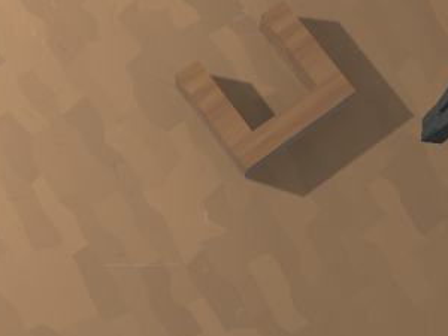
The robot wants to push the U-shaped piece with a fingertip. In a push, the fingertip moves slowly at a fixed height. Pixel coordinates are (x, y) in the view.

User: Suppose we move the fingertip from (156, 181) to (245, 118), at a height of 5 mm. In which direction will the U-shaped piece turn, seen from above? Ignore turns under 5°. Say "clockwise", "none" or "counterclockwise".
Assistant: none
